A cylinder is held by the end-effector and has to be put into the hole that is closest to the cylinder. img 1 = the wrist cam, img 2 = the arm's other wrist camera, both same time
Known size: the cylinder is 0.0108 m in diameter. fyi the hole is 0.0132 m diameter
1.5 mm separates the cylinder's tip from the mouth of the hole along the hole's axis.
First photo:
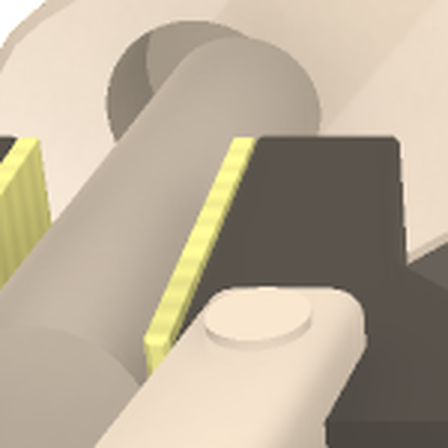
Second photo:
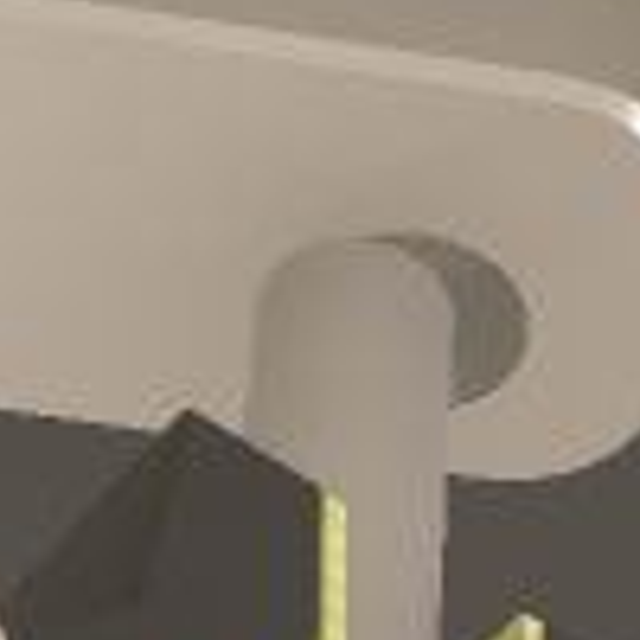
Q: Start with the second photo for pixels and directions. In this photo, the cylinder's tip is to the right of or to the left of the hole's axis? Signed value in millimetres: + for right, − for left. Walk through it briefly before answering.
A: Tip at x=354, y=317, hole at x=410, y=325
Gap along the axis ≈ 1.5 mm
Pushed straight in, it lands at x=356, y=299
Its miss has a component of 56.1 px left
Scale that way ≈ 18.25 px/mm
Offset = 56.1 / 18.25 = 3.1 mm
Final answer: -3.1

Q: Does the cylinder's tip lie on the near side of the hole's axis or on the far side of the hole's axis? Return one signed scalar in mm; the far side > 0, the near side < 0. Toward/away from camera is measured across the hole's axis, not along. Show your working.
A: The second photo: tip at x=354, y=317, hole at x=410, y=325
The first photo: tip at x=243, y=110, hole at x=199, y=110
Let g be the gap along the axis, d the offset away from the second photo's camera, and s the offset to the right in the second photo
s ≈ -3.1 mm
In the second photo it looks -0.1 mm out along the axis: 0.68 g + 0.74 d + 0.01 s = -0.1
In the first photo it looks 2.4 mm across the axis (right is positive): -0.95 d - 0.31 s = 2.4
Solving: g = 1.5 mm, d = -1.5 mm
Final answer: -1.5

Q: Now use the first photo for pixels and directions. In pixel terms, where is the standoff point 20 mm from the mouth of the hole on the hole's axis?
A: x=126, y=208

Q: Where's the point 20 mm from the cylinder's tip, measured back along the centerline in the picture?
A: x=174, y=219

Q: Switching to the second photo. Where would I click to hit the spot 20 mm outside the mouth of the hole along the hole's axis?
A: x=384, y=593

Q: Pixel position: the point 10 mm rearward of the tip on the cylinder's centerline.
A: x=344, y=445

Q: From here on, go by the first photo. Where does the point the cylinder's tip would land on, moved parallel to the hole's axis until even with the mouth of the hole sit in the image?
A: x=247, y=104
